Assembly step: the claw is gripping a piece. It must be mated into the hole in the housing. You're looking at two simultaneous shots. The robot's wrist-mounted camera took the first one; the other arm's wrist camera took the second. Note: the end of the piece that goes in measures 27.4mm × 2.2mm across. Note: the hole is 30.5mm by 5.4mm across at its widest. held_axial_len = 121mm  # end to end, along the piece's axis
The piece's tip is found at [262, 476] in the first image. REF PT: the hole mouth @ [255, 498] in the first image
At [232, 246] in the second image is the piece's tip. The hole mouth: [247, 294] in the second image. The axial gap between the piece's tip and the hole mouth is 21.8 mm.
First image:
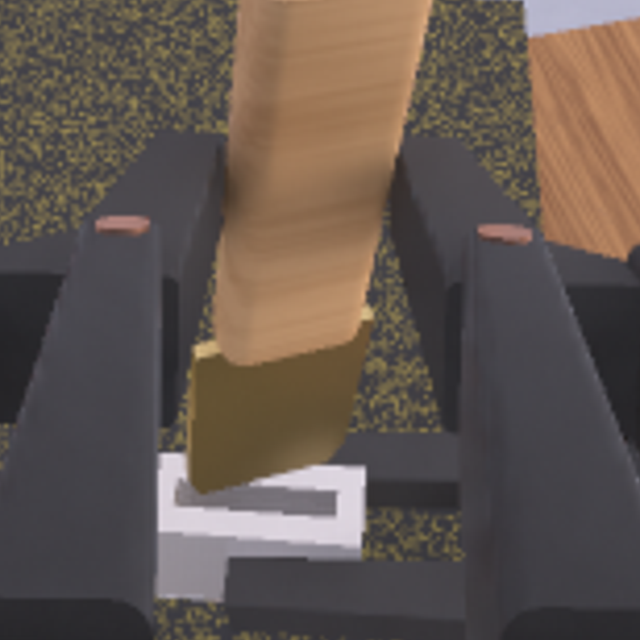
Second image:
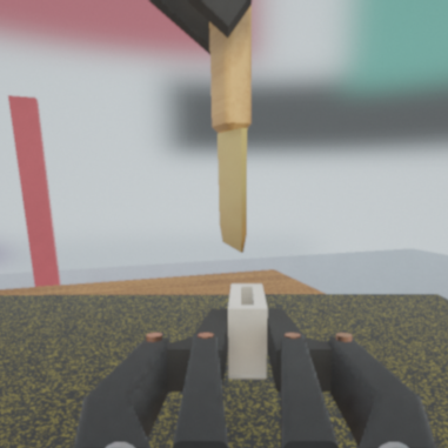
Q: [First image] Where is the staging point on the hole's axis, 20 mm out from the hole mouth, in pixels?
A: [254, 445]
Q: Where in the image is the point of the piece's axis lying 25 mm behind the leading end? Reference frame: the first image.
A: [274, 402]
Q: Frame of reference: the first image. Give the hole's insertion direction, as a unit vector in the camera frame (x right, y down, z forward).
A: [-0.02, 0.72, 0.70]
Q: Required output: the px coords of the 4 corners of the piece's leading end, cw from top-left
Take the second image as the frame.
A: [222, 242], [224, 241], [243, 252], [240, 252]
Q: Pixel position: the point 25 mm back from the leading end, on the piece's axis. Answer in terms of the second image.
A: [231, 186]
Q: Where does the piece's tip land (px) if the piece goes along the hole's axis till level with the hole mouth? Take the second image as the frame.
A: [232, 296]
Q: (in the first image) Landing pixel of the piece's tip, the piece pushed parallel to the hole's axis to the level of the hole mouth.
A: [263, 532]
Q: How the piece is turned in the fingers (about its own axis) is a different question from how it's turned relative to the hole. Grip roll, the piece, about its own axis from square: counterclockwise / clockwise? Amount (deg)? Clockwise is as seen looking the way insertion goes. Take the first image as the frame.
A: counterclockwise, 18 degrees
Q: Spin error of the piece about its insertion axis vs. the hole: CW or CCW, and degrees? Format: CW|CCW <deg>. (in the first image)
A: CCW 22
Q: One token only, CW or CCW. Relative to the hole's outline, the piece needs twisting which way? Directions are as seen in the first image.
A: CW
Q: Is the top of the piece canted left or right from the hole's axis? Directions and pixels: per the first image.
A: right
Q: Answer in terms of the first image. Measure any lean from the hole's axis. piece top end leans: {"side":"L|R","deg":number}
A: {"side":"R","deg":4}
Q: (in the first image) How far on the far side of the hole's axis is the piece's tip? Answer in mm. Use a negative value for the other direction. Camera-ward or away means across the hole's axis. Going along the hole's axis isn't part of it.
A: -6.6
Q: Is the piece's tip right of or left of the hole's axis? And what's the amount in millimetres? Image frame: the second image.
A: left, 6.4 mm
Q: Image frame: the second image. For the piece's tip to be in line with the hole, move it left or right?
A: right
